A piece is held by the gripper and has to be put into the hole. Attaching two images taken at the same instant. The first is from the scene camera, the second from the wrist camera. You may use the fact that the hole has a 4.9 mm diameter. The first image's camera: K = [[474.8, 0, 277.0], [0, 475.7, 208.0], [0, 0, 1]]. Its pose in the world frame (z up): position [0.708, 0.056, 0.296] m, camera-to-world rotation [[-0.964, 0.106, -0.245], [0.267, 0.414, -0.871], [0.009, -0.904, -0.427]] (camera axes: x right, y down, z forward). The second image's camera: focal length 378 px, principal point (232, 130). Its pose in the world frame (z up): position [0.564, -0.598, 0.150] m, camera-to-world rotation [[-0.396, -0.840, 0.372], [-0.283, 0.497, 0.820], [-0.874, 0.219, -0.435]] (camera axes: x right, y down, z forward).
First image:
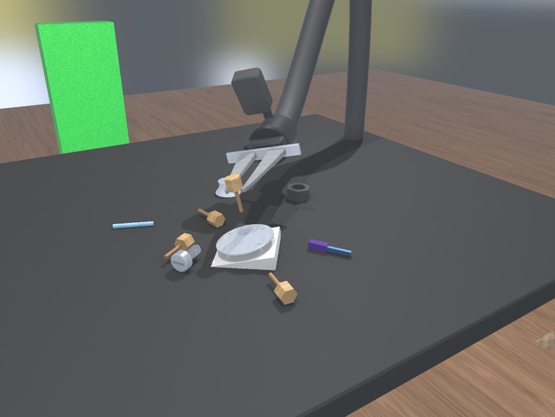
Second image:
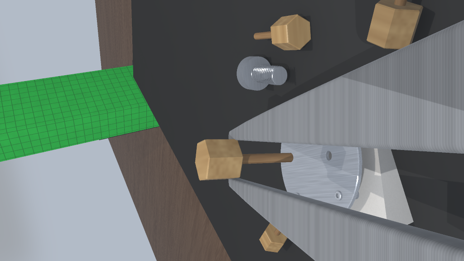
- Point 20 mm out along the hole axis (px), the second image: (296, 156)
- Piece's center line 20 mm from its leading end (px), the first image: (237, 196)
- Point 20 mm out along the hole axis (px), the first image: (241, 218)
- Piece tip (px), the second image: (291, 157)
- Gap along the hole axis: 26 mm
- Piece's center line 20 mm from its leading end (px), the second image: (254, 158)
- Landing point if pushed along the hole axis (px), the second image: (335, 156)
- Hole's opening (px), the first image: (245, 233)
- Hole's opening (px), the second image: (328, 155)
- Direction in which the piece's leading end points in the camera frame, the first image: [0.22, 0.88, 0.42]
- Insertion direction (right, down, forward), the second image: [0.91, 0.00, 0.41]
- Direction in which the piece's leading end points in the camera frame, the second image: [0.92, 0.00, 0.39]
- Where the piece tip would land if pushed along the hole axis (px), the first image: (247, 230)
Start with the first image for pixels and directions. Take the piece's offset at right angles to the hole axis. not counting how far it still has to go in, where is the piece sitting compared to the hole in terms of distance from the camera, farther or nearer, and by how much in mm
farther, 5 mm
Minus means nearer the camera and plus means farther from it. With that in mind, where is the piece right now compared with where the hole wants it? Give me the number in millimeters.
+5 mm
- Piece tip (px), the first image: (241, 211)
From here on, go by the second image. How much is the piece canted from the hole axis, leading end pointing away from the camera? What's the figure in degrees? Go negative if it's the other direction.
-1
